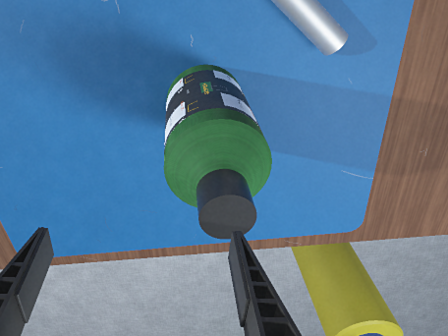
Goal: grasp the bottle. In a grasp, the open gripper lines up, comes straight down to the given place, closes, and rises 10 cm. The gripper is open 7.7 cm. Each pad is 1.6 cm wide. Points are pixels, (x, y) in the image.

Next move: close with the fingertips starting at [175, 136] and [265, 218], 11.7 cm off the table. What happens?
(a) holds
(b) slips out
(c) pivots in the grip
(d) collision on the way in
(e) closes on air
a
